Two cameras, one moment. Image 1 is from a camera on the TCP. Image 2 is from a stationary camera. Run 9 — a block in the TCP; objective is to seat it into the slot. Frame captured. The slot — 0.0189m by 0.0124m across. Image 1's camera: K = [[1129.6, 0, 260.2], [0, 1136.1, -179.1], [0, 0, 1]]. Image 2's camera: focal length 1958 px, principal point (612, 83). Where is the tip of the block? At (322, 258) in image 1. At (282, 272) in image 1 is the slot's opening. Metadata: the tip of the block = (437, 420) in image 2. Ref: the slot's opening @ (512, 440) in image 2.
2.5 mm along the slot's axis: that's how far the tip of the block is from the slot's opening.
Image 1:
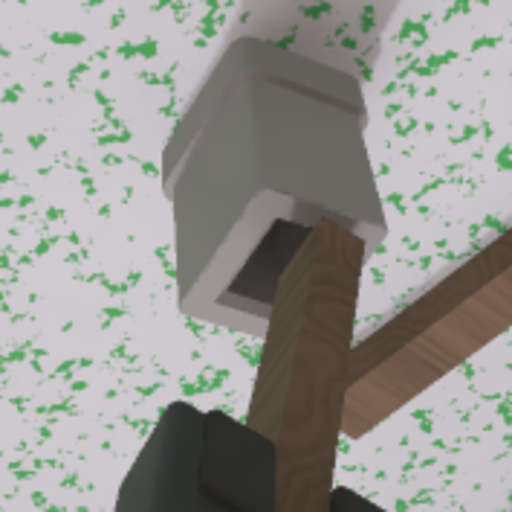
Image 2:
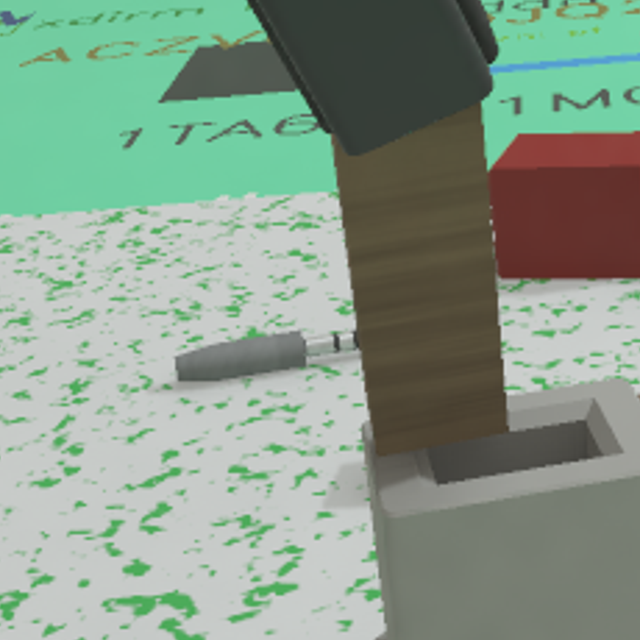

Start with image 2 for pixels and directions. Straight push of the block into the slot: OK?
Not yet. Swing the block's rear end 19° further from the camera, pivoting on its tip. Move the block 8.2 mm to the right and 2.2 mm nearer to the camera. Then guide it straight in.
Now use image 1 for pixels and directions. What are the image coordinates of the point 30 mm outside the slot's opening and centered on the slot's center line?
(306, 430)
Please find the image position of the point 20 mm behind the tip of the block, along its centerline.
(306, 339)
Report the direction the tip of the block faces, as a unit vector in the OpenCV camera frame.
[0.17, -0.27, 0.95]
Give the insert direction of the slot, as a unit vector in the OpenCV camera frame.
[-0.10, -0.44, 0.89]
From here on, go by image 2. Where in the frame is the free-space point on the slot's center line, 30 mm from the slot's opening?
(487, 188)
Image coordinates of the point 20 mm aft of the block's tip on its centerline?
(422, 283)
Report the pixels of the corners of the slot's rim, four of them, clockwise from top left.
(423, 432), (583, 405), (606, 449), (437, 478)
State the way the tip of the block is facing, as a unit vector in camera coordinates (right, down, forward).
[0.03, 0.83, 0.55]
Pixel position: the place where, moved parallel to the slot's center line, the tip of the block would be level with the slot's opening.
(439, 441)
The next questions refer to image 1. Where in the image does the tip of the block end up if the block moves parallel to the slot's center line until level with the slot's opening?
(320, 246)
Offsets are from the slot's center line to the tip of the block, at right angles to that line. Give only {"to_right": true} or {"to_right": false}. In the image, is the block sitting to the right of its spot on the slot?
{"to_right": true}
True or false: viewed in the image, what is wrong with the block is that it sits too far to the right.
True
